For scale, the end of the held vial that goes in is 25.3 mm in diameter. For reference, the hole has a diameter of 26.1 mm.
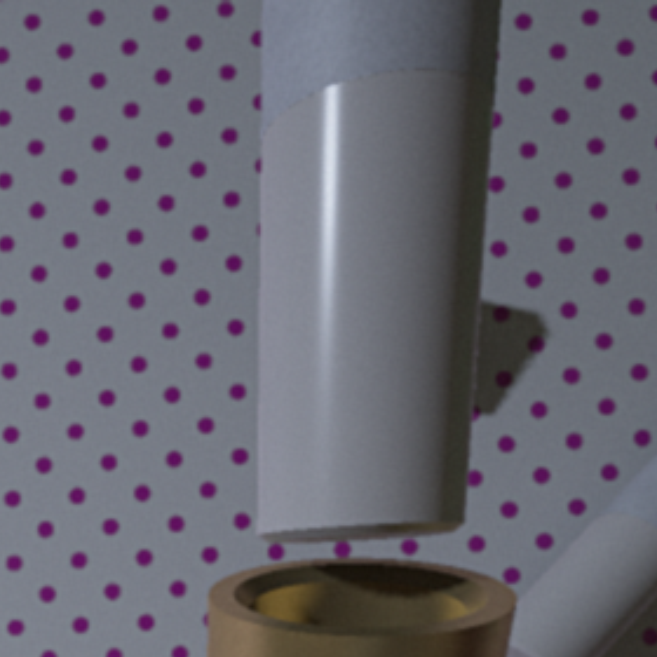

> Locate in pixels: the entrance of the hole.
(356, 591)

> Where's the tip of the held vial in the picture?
(357, 537)

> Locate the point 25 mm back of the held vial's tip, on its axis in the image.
(366, 319)

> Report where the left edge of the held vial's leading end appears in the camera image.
(267, 542)

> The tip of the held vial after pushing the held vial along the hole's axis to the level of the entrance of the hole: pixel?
(354, 576)

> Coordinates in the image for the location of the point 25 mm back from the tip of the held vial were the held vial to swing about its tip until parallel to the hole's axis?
(379, 311)

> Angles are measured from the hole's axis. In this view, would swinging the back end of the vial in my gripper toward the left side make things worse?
Yes

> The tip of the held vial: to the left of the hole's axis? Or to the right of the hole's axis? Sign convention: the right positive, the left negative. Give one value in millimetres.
-0.5

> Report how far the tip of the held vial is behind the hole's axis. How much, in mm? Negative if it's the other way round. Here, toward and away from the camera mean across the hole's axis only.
7.3

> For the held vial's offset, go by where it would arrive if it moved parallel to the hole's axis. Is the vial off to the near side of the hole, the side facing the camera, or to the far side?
far

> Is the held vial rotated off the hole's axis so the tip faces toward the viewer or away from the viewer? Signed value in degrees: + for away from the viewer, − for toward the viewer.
-14

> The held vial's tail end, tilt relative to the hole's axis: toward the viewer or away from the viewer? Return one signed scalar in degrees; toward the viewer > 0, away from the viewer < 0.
-14
